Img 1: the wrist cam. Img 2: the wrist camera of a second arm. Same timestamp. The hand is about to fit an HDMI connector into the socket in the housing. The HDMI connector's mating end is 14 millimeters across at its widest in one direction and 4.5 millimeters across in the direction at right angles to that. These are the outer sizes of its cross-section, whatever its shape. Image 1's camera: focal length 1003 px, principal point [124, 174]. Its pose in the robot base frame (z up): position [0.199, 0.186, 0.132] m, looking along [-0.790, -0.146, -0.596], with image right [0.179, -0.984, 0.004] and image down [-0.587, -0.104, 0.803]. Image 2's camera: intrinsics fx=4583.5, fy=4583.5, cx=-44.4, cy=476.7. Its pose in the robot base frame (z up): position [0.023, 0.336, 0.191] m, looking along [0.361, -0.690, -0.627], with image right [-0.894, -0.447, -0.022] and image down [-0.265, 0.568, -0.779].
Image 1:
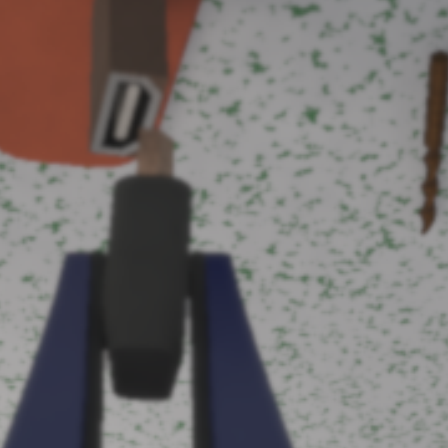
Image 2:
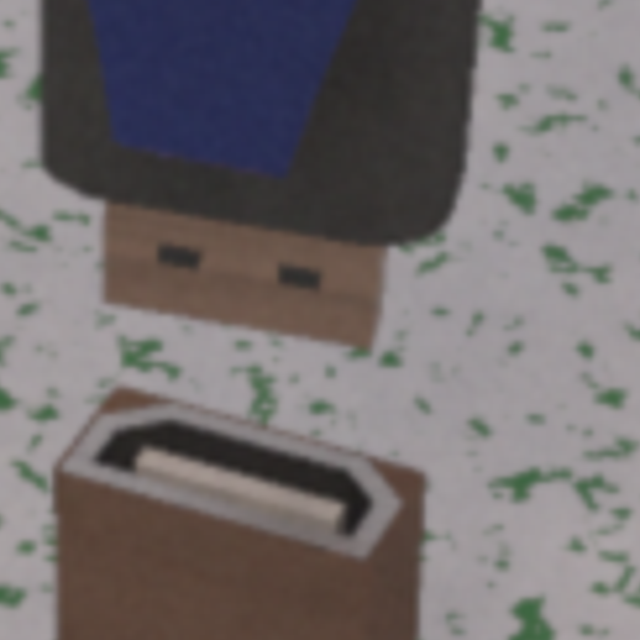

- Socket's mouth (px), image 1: [127, 117]
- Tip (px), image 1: [157, 159]
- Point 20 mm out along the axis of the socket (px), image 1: [127, 239]
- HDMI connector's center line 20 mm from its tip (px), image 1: [147, 294]
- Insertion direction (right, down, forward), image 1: [0.00, -0.80, 0.60]
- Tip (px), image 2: [245, 301]
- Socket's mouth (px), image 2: [239, 472]
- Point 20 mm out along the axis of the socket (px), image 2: [246, 152]
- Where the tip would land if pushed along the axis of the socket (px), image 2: [242, 424]
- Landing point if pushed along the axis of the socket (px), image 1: [155, 113]
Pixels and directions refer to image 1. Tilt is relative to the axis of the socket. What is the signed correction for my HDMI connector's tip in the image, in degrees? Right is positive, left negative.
-5°
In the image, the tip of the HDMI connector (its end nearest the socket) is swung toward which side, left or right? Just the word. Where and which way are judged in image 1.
right
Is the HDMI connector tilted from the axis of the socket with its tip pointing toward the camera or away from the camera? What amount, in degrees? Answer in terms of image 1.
Toward, 2 deg
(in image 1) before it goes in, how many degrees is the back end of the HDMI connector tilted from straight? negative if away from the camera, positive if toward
-2°
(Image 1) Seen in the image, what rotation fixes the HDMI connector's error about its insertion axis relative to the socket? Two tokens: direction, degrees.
clockwise 11
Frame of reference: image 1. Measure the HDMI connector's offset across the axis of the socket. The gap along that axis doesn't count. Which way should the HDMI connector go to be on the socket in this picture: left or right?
left
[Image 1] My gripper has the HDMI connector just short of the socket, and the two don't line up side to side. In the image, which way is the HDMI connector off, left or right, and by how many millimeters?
Right, 4.0 mm
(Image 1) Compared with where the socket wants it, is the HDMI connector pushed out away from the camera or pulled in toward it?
Pulled in
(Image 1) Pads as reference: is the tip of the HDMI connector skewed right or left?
Right
